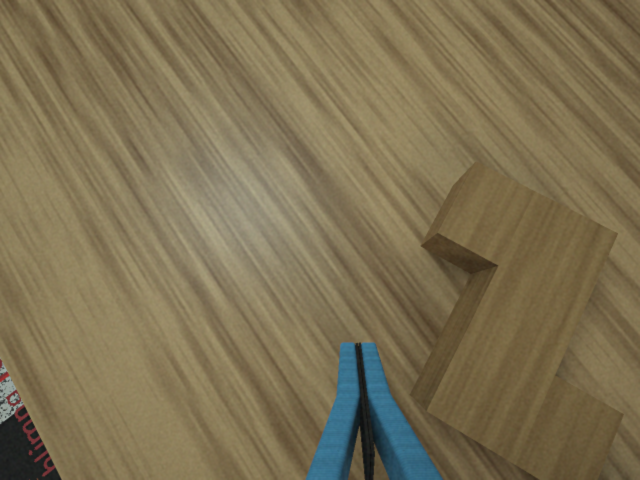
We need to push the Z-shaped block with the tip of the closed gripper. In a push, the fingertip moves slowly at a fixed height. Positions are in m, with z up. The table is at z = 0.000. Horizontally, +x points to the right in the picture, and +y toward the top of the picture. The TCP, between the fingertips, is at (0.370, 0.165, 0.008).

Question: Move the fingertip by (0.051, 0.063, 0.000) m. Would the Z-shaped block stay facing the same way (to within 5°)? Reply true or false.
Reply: false

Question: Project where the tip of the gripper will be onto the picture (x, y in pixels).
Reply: (485, 193)
